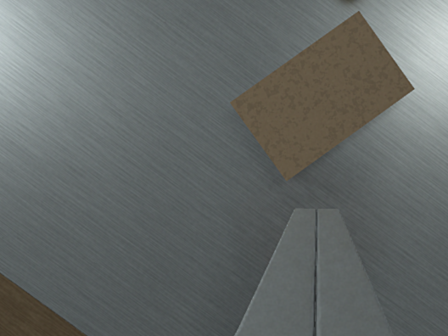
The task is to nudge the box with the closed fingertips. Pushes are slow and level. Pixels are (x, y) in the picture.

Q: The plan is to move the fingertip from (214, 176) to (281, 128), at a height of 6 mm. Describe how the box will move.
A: It slides along with almost no turn.
